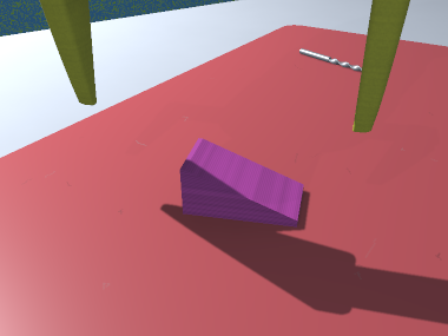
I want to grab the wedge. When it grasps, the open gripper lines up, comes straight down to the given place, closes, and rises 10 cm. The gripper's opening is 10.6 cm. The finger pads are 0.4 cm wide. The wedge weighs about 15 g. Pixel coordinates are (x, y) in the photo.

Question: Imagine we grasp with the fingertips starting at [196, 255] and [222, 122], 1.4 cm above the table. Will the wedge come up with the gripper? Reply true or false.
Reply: true
